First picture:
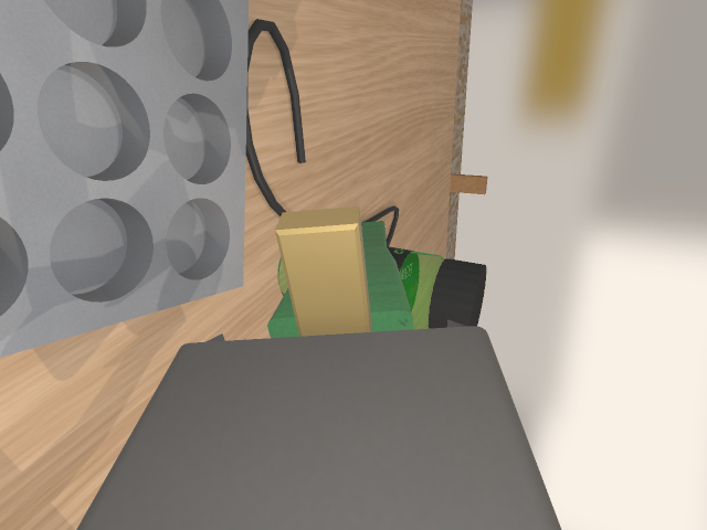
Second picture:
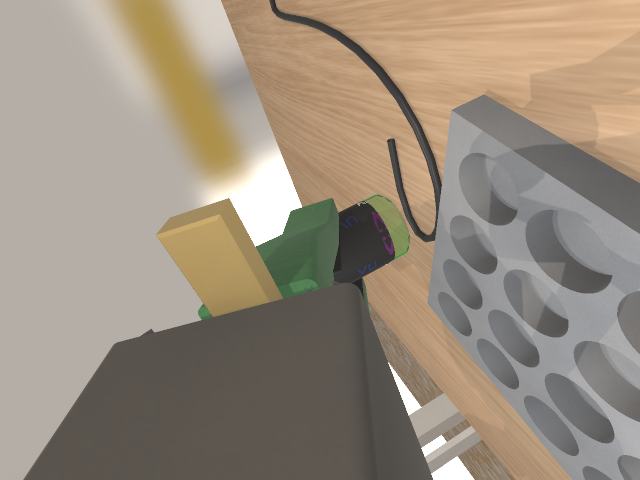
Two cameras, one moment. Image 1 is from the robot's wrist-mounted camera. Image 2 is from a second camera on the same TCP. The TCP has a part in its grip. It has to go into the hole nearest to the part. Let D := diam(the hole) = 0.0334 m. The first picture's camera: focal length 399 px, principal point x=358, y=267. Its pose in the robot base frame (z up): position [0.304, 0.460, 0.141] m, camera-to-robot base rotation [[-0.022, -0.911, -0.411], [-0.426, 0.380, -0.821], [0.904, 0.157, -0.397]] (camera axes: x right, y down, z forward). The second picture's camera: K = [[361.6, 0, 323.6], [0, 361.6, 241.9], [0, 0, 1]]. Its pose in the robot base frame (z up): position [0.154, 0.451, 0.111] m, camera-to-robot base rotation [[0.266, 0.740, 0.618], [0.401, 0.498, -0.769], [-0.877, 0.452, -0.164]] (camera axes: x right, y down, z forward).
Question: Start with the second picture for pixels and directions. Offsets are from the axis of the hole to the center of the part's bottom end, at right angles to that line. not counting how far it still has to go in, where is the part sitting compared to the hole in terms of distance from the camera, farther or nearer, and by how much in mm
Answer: nearer, 2.2 mm
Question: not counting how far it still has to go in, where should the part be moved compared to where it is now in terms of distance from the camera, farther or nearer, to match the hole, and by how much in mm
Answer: farther, 2.2 mm
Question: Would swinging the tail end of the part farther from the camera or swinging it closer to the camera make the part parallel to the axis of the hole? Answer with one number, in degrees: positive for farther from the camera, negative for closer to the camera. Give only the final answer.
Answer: 1
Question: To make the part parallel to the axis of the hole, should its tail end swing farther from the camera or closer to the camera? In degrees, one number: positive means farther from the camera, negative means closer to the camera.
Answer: 1
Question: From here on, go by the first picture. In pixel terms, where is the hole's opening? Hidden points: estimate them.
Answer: x=200, y=239
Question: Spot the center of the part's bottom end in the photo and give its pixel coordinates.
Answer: x=295, y=267
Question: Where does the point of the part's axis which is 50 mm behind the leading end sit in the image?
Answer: x=425, y=293
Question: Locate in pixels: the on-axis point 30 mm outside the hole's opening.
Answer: x=260, y=249
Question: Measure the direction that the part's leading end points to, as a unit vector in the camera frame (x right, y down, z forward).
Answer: [-0.90, -0.17, 0.40]
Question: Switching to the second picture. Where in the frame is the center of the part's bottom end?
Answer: x=393, y=222
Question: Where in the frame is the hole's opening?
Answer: x=486, y=190
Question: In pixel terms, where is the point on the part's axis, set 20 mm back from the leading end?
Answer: x=349, y=245
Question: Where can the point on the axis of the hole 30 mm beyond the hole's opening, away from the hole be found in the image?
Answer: x=426, y=221
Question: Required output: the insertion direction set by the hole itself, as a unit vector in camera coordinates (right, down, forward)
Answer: [0.88, -0.45, 0.16]
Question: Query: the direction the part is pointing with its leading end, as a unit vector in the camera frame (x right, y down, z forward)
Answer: [0.88, -0.44, 0.18]
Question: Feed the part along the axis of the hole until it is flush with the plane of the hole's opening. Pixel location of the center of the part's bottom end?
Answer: x=481, y=176
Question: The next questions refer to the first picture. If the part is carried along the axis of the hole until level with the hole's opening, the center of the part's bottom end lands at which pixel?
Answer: x=207, y=250
